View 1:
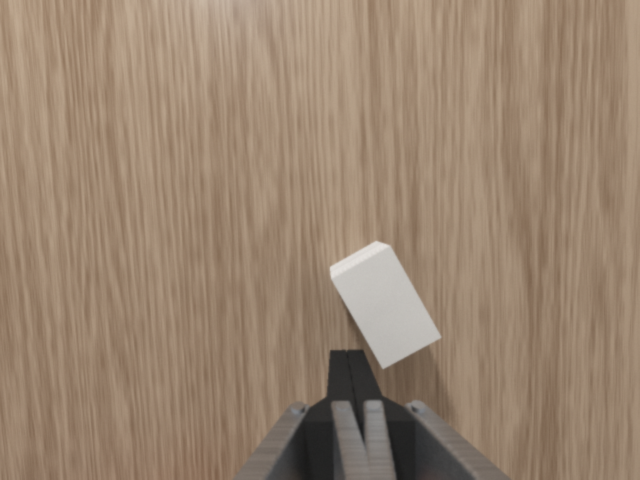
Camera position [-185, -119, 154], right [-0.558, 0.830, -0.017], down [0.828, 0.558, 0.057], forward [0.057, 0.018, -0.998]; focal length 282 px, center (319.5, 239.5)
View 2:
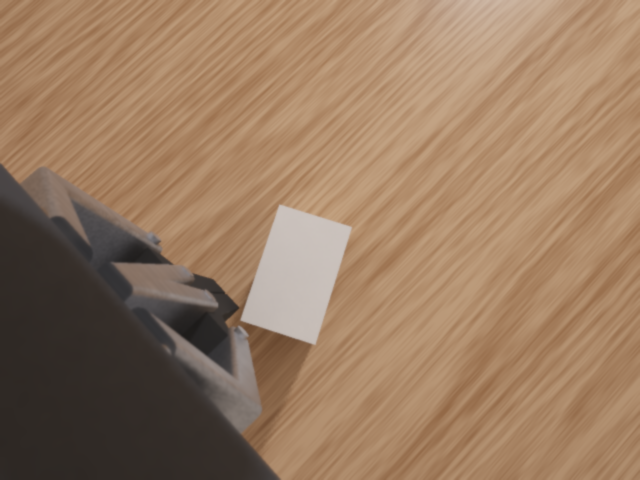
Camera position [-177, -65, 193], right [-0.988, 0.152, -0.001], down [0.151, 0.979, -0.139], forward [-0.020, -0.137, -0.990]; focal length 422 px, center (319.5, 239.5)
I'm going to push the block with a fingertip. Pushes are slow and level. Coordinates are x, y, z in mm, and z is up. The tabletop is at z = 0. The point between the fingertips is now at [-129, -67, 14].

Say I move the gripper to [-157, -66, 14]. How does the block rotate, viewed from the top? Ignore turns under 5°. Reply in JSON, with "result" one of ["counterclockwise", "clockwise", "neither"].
{"result": "counterclockwise"}

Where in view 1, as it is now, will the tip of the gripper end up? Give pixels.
[381, 328]

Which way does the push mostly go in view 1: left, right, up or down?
up
